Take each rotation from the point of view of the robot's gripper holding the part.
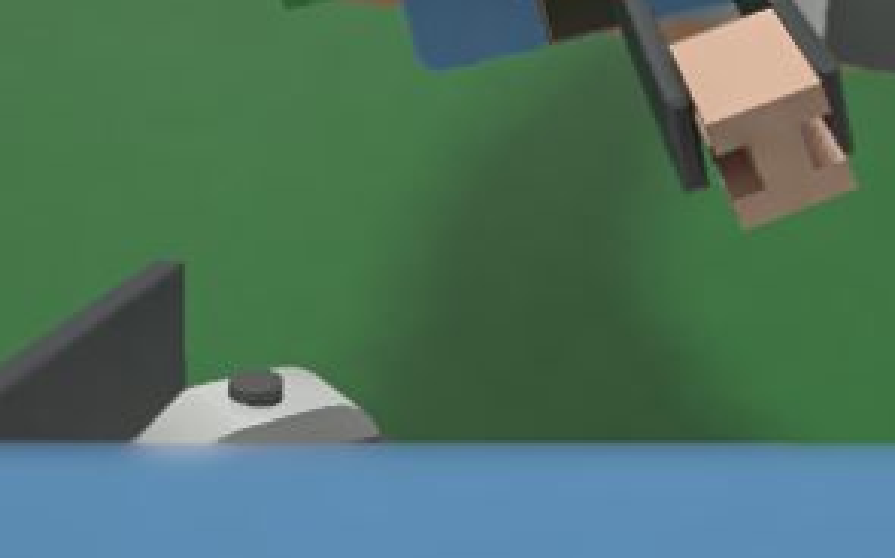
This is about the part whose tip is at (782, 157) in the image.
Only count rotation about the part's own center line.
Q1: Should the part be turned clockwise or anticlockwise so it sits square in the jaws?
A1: anticlockwise
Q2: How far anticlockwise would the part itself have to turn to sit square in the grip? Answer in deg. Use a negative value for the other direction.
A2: 8
